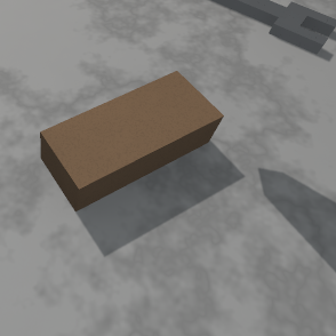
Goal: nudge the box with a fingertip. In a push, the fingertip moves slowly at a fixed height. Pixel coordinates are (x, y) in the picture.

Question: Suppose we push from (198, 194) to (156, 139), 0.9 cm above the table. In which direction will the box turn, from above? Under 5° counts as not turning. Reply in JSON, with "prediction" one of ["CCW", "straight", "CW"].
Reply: {"prediction": "CCW"}
